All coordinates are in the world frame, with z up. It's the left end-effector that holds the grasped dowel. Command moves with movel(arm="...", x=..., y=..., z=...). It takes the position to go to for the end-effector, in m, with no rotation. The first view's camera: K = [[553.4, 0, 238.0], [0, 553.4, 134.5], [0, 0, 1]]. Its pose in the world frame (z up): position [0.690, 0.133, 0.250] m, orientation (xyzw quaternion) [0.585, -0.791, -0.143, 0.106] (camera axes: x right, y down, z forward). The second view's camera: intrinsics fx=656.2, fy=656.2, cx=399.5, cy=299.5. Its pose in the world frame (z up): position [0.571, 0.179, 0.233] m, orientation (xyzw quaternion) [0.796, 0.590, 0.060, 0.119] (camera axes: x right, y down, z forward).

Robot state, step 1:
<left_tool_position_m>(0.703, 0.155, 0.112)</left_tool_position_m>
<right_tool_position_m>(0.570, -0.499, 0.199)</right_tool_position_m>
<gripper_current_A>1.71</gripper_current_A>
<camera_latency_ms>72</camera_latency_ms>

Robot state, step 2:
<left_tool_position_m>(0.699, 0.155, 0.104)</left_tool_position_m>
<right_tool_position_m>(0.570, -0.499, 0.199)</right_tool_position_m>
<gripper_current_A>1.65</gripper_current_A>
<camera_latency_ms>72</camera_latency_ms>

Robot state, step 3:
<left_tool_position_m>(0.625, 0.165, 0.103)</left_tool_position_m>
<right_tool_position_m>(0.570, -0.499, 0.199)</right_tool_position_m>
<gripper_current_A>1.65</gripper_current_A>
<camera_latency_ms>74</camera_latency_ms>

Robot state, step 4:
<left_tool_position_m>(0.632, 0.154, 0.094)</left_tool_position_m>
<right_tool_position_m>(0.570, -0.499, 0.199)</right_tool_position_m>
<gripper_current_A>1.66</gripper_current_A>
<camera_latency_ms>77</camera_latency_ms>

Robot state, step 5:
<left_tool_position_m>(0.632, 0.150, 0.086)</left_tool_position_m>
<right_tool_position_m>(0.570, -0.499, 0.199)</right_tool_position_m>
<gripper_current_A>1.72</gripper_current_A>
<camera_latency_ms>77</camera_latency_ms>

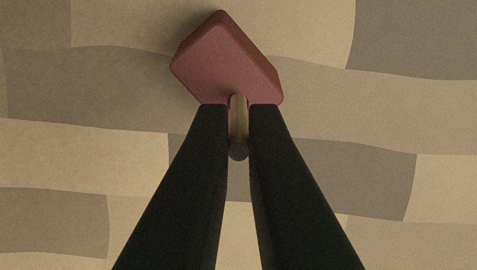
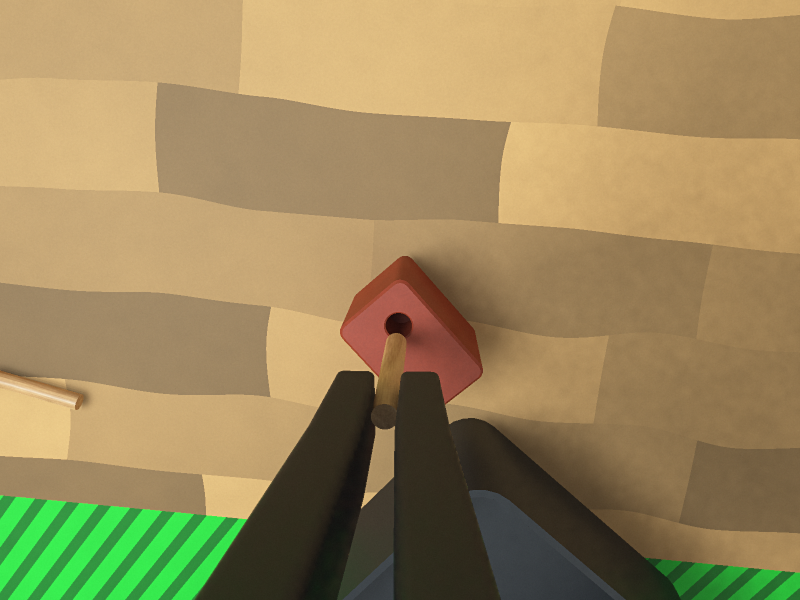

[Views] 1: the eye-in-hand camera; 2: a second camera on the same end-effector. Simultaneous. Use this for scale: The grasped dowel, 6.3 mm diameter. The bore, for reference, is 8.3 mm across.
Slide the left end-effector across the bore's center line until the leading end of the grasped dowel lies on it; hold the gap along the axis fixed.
movel(arm="left", x=0.629, y=0.151, z=0.086)
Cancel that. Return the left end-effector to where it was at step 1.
movel(arm="left", x=0.703, y=0.155, z=0.112)
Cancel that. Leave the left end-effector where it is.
movel(arm="left", x=0.632, y=0.150, z=0.086)
